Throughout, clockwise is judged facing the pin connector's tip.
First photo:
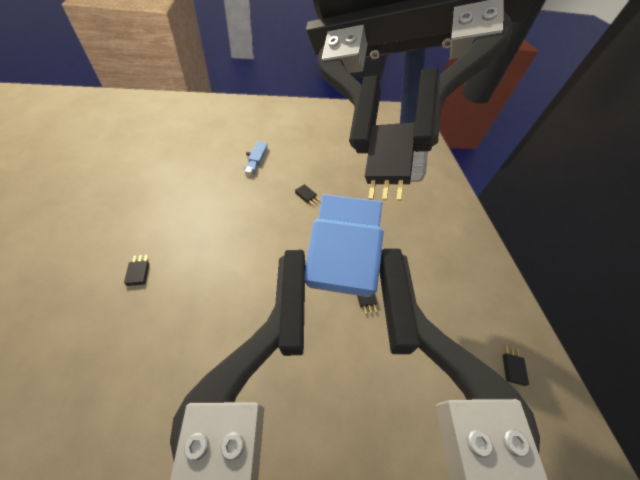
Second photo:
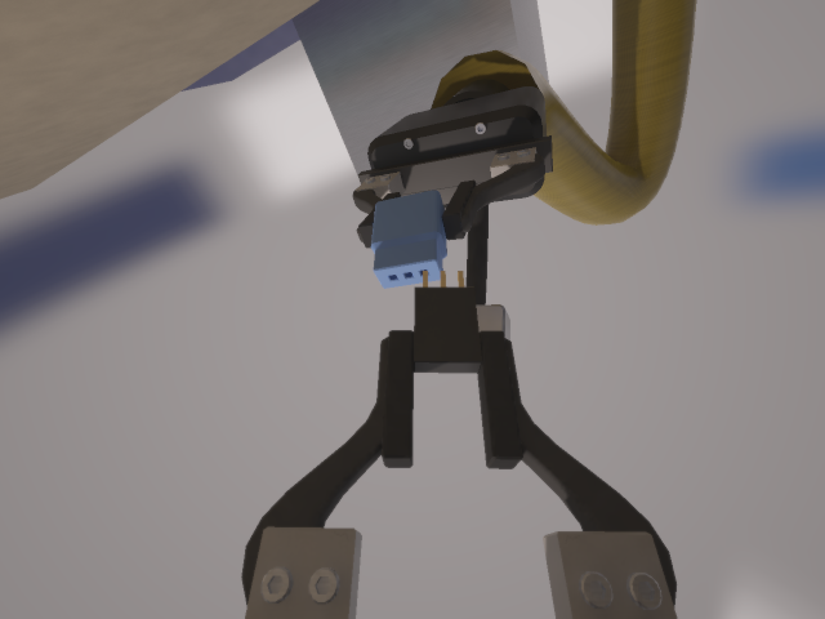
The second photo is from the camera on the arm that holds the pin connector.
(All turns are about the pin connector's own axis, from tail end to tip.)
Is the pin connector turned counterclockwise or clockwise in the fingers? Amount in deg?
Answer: 0°
